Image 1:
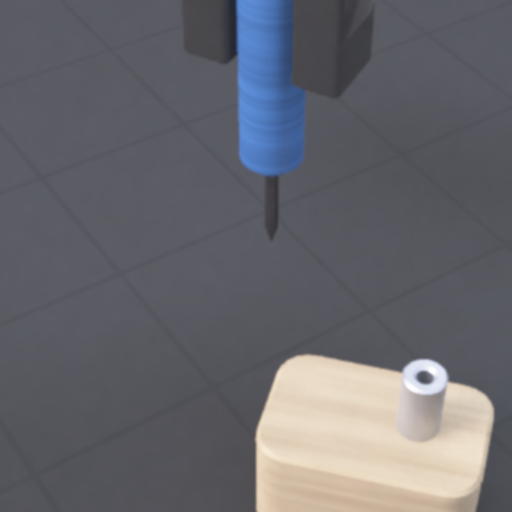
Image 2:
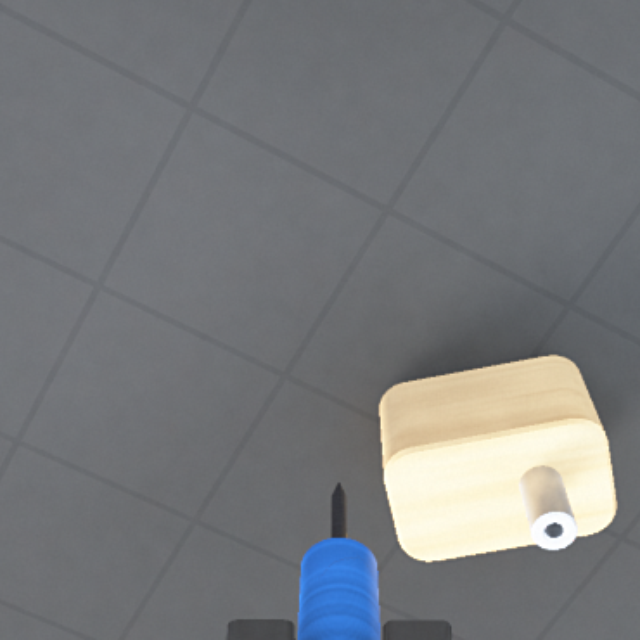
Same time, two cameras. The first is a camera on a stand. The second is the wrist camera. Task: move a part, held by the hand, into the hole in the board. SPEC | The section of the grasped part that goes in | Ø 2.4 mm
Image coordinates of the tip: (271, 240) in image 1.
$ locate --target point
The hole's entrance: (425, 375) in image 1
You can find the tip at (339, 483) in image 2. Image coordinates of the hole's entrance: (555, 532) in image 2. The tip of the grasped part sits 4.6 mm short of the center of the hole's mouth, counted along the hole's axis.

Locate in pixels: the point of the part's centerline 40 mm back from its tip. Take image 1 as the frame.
(272, 53)
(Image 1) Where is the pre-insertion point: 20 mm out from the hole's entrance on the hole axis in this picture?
(438, 291)
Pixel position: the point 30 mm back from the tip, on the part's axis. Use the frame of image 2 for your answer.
(339, 619)
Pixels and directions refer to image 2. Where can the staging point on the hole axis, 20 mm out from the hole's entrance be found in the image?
(580, 618)
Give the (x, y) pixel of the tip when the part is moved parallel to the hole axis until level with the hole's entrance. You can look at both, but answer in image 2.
(338, 466)
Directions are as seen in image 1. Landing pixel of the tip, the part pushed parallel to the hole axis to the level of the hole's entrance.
(271, 259)
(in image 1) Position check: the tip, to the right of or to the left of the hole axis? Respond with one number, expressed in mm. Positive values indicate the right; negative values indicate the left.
-29
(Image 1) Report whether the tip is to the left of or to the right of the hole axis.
left
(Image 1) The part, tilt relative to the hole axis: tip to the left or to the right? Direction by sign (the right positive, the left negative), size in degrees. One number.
0
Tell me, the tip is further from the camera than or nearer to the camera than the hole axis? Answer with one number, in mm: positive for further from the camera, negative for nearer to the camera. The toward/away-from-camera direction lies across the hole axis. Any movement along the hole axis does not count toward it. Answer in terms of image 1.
26
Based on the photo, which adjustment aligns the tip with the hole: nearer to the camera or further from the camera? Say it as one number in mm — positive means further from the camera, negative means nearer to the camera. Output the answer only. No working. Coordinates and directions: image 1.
-26
